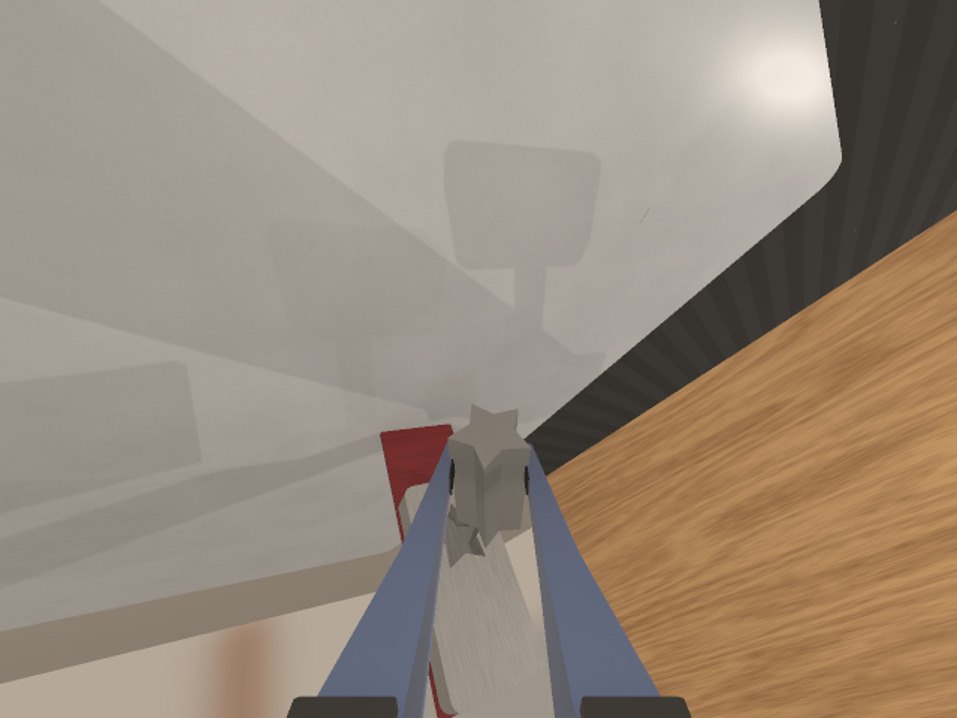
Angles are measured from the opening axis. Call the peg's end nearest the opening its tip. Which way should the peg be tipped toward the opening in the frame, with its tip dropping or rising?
rising
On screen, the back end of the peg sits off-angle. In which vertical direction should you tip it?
Down
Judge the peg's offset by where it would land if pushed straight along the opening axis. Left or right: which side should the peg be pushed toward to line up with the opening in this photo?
left
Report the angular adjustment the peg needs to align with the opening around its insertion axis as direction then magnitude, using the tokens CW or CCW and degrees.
CW 6
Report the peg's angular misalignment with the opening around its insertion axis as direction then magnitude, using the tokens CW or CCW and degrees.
CCW 6
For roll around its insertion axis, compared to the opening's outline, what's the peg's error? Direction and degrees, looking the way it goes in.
Counterclockwise 6°
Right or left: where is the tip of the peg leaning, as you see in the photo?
right
